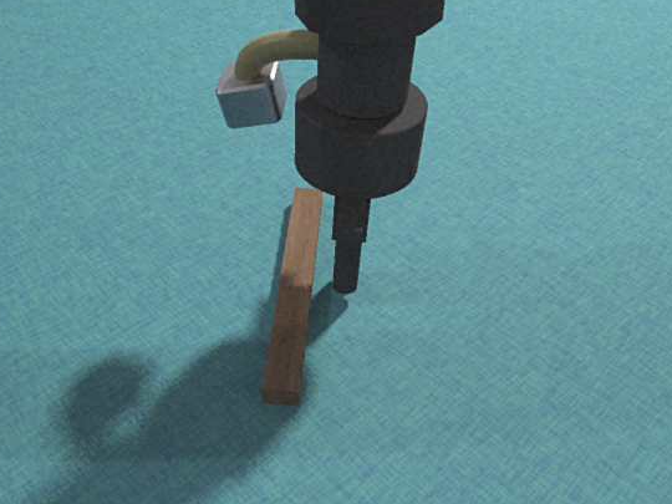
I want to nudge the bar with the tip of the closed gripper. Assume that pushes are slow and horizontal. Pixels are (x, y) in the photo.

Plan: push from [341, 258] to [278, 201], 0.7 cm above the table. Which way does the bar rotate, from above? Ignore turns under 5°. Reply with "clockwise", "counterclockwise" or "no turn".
counterclockwise
